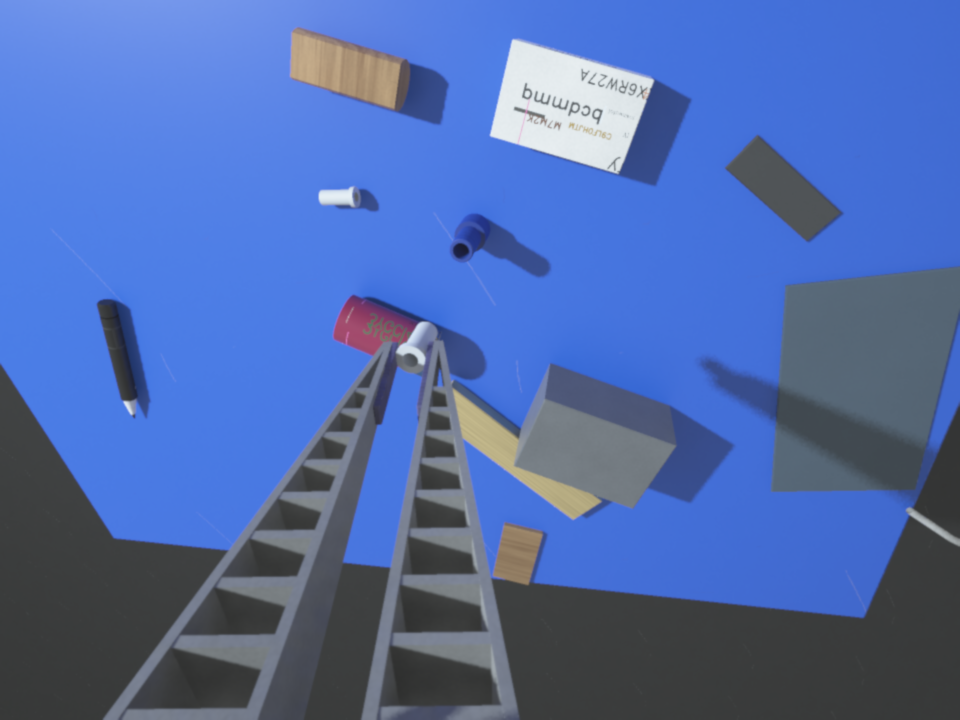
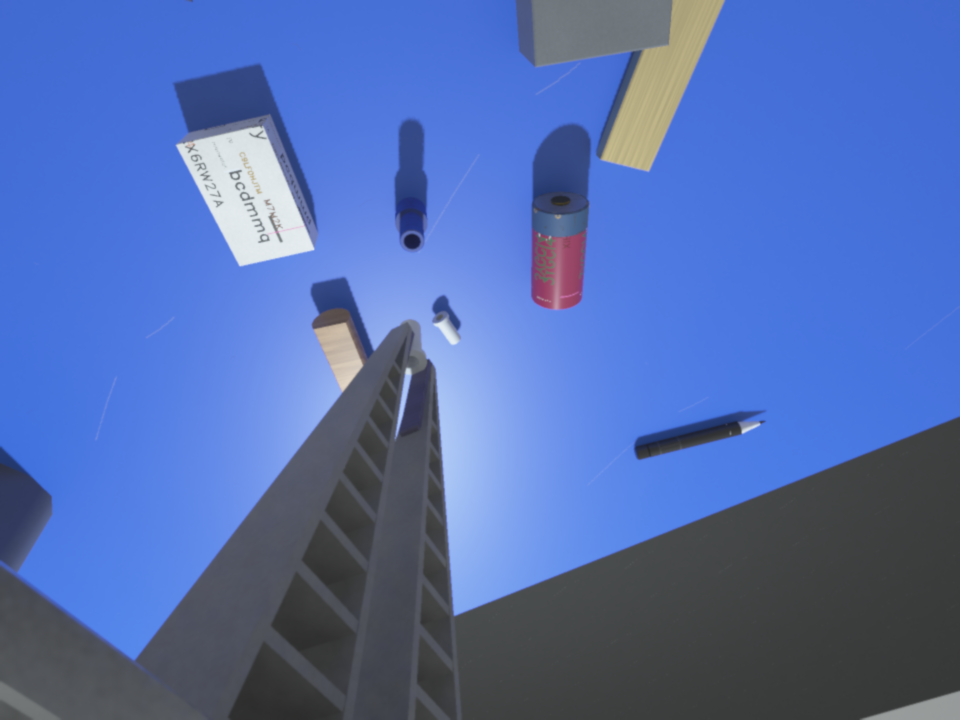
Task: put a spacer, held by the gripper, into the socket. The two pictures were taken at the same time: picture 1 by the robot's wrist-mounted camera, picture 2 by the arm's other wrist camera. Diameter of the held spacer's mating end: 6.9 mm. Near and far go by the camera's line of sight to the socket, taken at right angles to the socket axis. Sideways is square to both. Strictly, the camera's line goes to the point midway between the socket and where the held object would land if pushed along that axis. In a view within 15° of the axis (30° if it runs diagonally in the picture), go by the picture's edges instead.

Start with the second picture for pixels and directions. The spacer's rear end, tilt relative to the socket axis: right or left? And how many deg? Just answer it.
0.0°

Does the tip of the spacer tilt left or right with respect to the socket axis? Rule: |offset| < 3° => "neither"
neither

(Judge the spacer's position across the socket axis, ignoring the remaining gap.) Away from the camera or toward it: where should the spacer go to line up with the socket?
Away from it

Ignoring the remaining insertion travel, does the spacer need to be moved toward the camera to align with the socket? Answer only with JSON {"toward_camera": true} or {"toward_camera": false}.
{"toward_camera": false}
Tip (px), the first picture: [426, 331]
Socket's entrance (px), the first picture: [461, 251]
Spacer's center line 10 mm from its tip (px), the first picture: [417, 347]
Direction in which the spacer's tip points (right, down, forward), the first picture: [0.19, -0.52, 0.83]
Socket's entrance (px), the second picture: [412, 241]
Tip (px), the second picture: [409, 328]
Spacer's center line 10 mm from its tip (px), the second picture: [410, 347]
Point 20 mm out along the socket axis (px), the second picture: [413, 264]
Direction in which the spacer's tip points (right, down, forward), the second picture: [-0.12, -0.62, 0.78]
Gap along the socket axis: 70.6 mm
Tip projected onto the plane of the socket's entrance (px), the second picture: [407, 231]
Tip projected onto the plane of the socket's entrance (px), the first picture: [471, 252]
